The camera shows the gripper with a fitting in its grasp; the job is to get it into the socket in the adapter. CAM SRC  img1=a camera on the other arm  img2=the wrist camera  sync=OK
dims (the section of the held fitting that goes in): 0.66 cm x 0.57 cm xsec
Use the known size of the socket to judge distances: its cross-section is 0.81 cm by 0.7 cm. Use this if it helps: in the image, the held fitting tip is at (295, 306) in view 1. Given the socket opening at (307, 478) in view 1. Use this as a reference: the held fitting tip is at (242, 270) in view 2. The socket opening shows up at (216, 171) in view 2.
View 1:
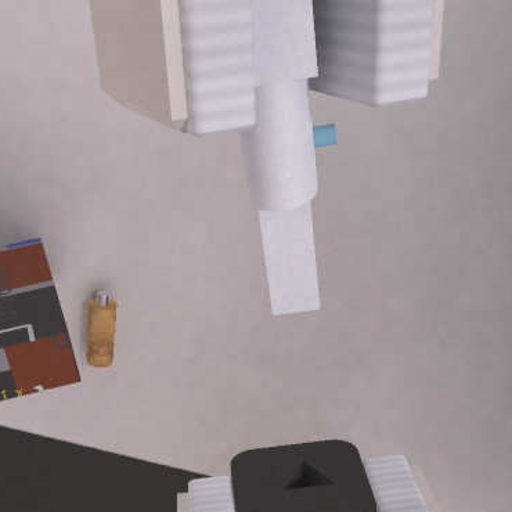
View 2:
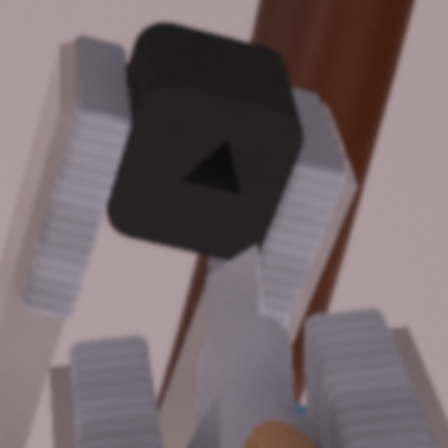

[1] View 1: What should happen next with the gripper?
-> Swing the fitting's rear end 3° right and 4° farther from the camera, pivoting on its leading end. Roll it 5° counterclockwise, as seen from its rear end. Move the fitting 2.7 mm closer to the camera. Then slide it straight in.
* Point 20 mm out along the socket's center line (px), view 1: (301, 365)
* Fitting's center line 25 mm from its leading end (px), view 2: (244, 414)
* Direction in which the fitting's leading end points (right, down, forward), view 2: [0.09, -0.62, 0.78]
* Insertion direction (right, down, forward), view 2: [0.01, -0.59, 0.81]
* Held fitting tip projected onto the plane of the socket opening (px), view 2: (222, 152)
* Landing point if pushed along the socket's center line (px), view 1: (304, 468)

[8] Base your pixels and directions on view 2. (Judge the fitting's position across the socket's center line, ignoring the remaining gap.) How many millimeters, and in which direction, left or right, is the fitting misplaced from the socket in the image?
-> 1.2 mm, right
